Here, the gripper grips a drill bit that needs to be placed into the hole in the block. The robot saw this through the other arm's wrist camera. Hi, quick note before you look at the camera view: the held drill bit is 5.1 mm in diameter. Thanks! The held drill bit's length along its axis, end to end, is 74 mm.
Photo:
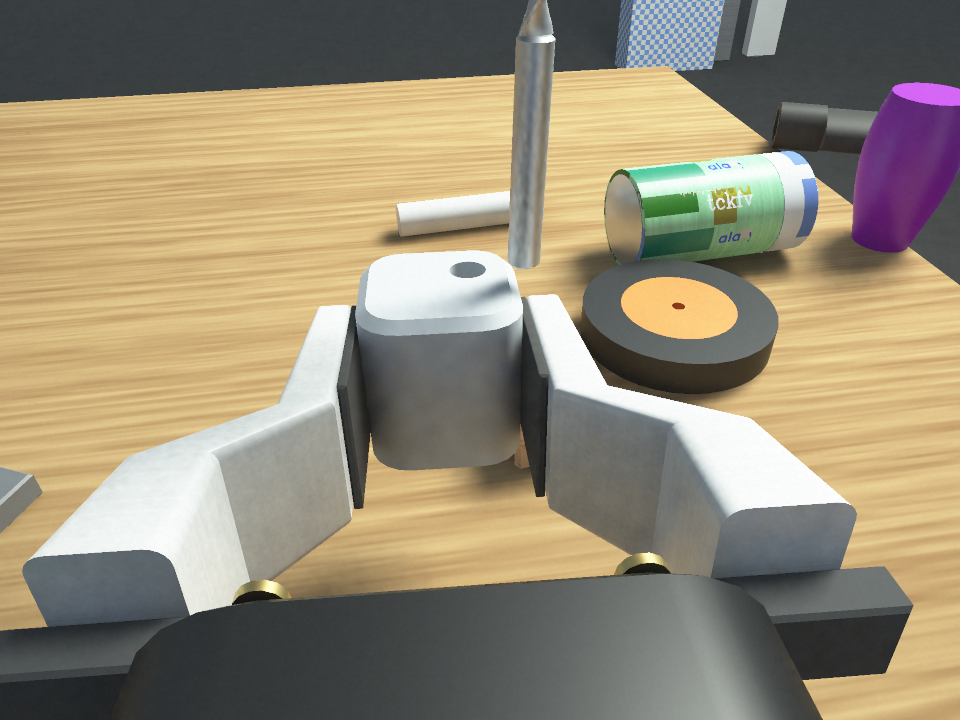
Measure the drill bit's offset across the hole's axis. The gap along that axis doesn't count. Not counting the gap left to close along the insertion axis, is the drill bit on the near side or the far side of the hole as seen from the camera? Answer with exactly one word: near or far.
near
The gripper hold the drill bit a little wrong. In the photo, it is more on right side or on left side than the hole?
Right side
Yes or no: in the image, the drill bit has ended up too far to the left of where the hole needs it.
No
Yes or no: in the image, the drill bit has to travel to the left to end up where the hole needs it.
Yes
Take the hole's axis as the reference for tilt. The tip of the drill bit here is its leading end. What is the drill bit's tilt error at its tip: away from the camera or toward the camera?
The tip is off by 2° away from the camera.
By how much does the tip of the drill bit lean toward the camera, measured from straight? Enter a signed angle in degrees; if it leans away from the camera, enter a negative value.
-2°
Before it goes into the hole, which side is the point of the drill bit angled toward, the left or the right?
It's angled toward the left.
